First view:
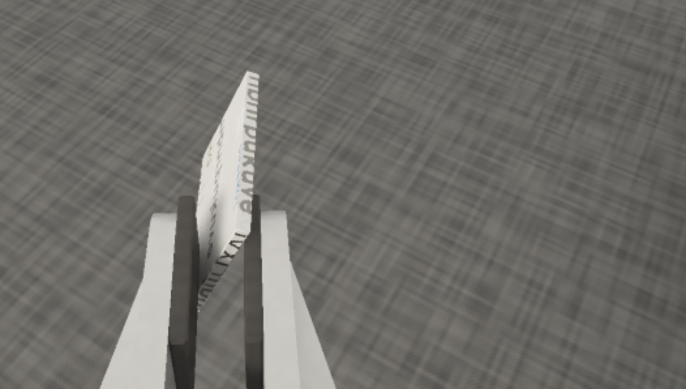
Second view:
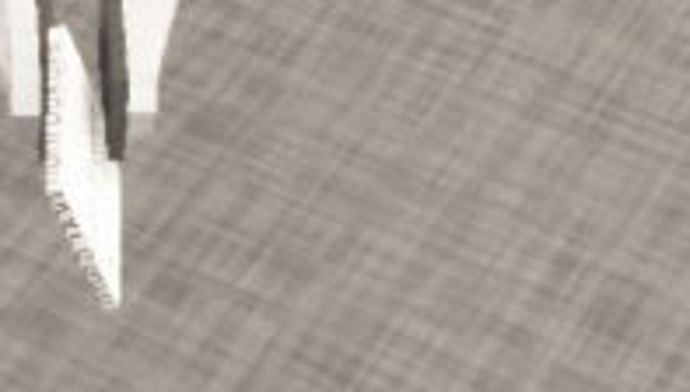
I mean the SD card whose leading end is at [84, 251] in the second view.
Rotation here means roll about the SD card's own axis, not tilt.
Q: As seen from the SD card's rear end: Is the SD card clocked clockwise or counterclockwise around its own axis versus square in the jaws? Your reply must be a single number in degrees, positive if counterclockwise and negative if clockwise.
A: -21.0

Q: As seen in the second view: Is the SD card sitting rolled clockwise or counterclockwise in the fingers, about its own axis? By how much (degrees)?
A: Counterclockwise, 21.0 deg
